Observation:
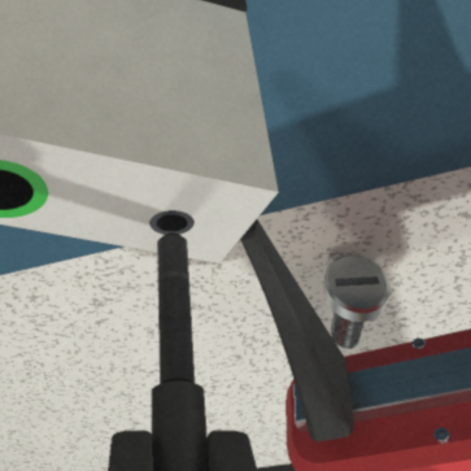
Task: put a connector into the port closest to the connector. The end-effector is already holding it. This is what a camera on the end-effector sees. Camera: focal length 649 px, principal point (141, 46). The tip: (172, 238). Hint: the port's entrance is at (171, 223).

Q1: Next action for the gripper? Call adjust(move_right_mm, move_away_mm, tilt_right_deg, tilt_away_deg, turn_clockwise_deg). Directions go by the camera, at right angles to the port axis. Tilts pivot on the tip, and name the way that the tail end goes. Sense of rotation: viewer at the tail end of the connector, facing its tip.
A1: adjust(0.1, 0.1, 0, 0, 0)
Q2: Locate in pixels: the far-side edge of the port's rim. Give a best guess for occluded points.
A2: (172, 231)
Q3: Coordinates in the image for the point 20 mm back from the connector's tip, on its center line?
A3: (175, 334)
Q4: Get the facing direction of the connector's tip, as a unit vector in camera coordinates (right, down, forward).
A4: [0.00, -0.68, 0.73]
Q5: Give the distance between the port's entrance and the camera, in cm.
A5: 14.4 cm
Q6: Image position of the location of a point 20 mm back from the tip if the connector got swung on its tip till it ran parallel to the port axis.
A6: (175, 334)
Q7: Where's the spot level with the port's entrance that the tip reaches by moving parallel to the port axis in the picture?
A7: (171, 222)
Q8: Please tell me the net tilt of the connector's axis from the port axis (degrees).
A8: 0
